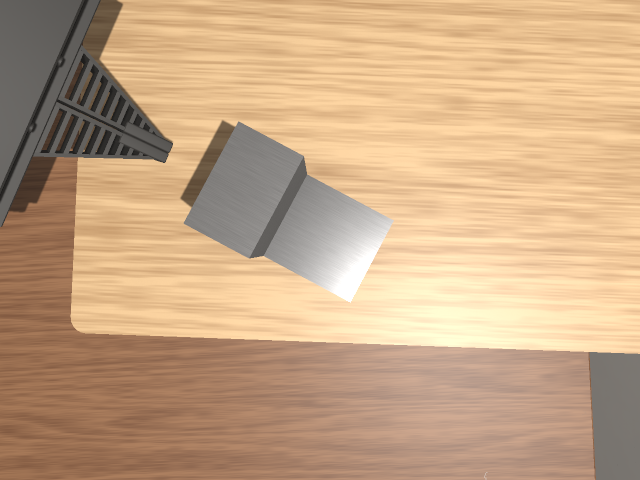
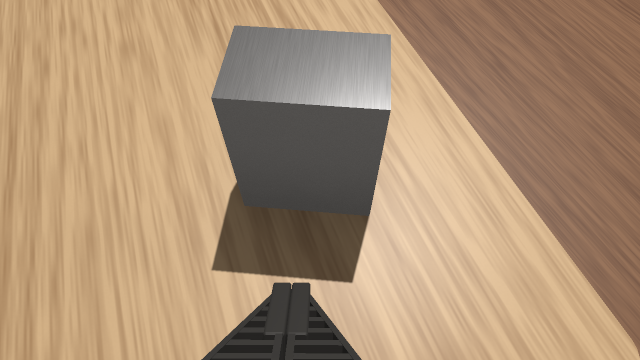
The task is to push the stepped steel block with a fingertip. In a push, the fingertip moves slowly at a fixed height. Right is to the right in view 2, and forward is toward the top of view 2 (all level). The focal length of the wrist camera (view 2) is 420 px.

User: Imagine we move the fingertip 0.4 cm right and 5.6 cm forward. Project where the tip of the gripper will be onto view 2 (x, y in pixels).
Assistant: [307, 174]

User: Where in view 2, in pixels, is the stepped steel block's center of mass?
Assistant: [312, 116]

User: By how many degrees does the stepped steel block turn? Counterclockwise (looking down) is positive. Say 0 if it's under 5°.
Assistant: 0
